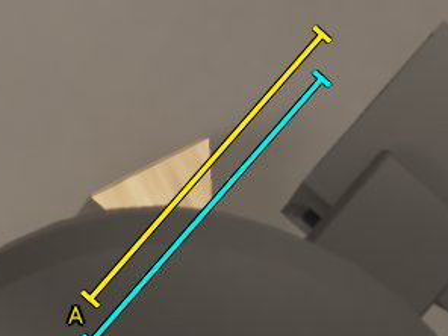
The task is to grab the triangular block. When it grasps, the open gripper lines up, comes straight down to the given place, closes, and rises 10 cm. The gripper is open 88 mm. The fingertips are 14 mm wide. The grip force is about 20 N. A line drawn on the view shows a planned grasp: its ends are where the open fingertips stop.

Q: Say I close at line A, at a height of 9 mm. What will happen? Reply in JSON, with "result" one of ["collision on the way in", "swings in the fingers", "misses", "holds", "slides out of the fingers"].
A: {"result": "holds"}
